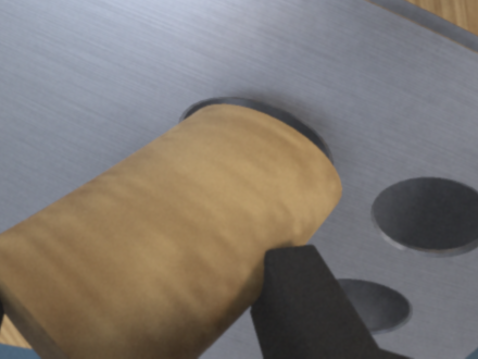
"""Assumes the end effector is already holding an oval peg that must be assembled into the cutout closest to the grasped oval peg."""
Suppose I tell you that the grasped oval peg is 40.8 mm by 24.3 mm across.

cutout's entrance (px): (256, 150)
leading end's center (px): (260, 159)
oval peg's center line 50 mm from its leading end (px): (83, 301)
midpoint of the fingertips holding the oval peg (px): (127, 292)
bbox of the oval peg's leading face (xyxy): [192, 104, 342, 213]
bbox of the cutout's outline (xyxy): [181, 100, 329, 195]
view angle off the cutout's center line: 33 degrees
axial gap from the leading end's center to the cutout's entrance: 19.2 mm
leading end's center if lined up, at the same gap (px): (248, 193)
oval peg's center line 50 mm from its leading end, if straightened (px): (224, 349)
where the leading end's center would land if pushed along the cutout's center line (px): (266, 118)
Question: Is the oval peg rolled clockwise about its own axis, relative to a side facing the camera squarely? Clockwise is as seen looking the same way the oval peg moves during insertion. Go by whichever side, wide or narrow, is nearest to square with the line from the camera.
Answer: no
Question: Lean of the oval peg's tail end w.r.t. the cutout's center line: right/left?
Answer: left
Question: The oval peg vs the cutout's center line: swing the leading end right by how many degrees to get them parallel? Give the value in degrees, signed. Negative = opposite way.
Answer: -29
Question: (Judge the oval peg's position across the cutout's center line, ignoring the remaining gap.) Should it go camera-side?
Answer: No.
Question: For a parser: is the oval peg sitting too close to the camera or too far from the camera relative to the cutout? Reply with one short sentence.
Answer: It is too close to the camera.
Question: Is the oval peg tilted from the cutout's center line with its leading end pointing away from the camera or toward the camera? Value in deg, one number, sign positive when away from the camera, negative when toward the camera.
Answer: -7
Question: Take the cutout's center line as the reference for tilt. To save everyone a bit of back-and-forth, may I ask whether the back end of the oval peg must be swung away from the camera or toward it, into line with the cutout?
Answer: Toward
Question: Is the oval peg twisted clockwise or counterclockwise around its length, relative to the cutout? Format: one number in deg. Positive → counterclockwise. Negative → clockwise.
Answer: 18
